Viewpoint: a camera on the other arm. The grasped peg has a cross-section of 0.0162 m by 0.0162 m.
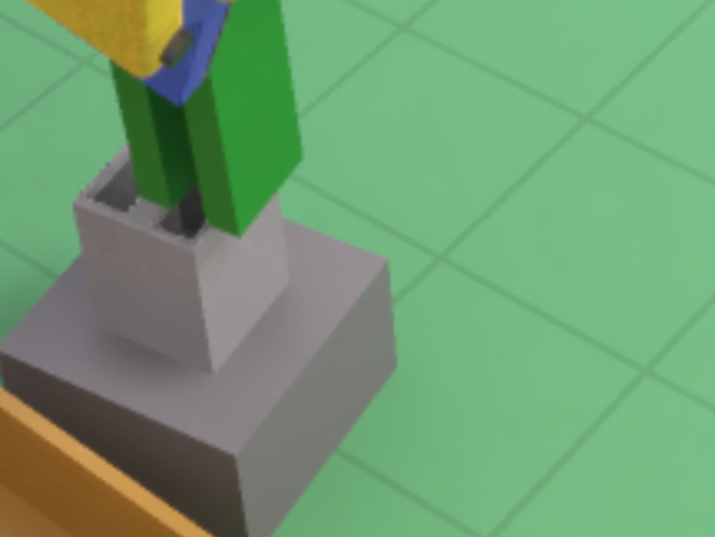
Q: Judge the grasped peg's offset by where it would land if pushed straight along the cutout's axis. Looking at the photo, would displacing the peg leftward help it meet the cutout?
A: Yes

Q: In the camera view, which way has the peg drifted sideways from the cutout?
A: To the right

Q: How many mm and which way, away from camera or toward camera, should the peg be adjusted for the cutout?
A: 7.9 mm away from the camera.

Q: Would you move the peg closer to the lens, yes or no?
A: No
